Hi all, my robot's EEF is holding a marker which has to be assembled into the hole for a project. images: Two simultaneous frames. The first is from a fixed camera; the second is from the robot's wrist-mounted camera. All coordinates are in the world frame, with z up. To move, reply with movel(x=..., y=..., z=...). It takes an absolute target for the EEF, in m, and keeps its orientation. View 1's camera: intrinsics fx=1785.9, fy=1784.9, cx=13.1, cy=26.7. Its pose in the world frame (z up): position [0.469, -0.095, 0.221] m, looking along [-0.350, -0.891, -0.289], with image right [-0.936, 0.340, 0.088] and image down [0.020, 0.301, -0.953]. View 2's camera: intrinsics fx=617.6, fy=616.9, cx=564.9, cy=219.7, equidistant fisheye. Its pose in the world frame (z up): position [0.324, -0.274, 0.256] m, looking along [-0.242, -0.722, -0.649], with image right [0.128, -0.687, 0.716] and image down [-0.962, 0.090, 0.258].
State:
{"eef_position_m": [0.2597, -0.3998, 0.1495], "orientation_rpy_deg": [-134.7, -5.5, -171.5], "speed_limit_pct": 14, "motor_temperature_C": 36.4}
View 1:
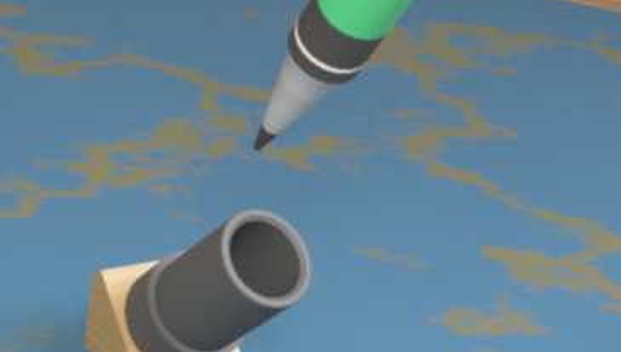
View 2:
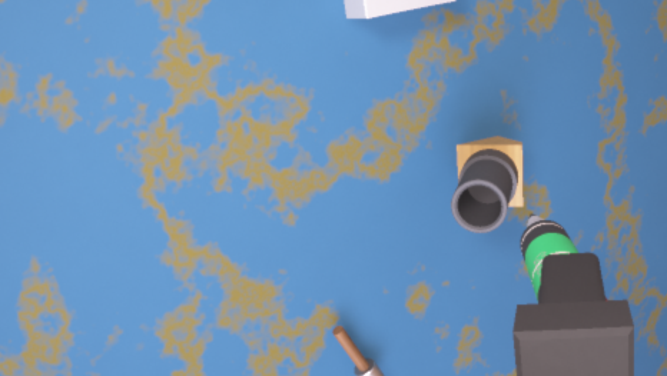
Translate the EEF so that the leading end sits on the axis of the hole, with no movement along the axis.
movel(x=0.2564, y=-0.3828, z=0.1320)

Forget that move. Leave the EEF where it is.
movel(x=0.2597, y=-0.3998, z=0.1495)
